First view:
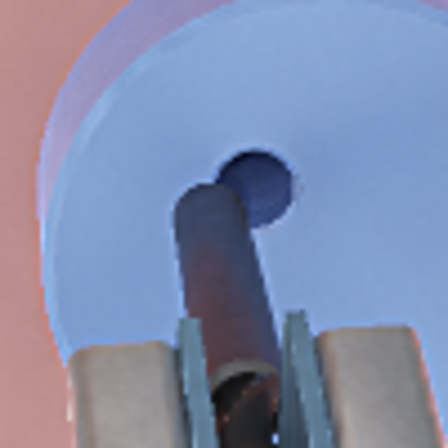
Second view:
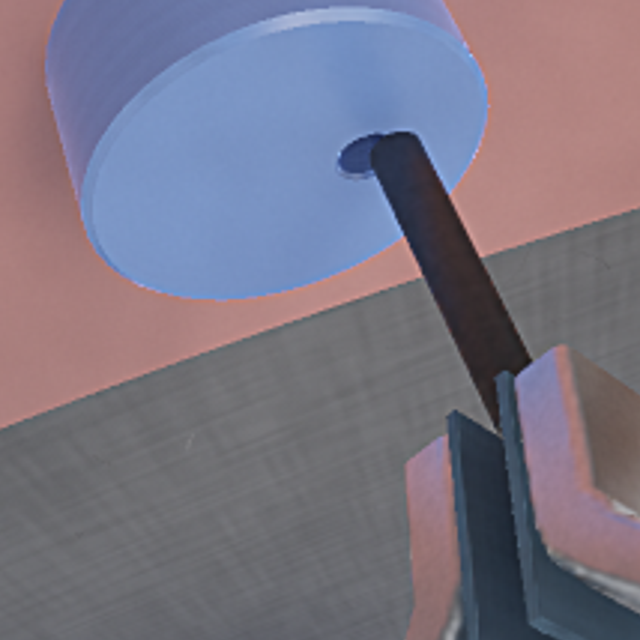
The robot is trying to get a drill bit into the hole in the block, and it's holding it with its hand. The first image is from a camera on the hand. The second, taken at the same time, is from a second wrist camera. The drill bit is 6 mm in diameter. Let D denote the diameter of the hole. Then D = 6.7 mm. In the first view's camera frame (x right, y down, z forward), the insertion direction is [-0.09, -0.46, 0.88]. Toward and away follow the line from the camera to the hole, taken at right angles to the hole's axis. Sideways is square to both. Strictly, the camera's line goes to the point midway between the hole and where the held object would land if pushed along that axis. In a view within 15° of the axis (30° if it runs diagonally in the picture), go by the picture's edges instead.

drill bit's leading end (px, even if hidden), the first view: (209, 215)
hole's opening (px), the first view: (255, 191)
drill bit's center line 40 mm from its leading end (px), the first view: (250, 424)
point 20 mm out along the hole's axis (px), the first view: (289, 266)
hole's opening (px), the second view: (367, 157)
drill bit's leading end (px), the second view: (393, 147)
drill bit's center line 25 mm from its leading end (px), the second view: (479, 322)
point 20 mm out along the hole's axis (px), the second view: (430, 296)
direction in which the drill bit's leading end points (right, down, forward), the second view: [-0.38, -0.85, 0.37]
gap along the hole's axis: 2.5 mm
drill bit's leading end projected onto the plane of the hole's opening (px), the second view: (385, 131)
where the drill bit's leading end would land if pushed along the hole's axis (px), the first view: (206, 207)

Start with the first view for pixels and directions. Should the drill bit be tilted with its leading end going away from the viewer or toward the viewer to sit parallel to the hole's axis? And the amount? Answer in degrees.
away, 1°

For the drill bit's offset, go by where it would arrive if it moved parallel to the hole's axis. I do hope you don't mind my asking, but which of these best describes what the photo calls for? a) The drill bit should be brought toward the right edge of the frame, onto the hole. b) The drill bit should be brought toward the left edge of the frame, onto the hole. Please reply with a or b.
a

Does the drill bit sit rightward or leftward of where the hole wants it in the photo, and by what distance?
Leftward, 4.2 mm

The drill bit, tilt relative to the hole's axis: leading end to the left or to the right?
right

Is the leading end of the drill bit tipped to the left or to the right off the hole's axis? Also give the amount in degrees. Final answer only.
right, 3°

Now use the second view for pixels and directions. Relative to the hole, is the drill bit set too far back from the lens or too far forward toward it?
Too far forward toward the lens, 3.0 mm.

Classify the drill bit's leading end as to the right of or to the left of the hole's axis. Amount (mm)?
right, 3.0 mm

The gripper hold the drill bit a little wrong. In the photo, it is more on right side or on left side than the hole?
Right side
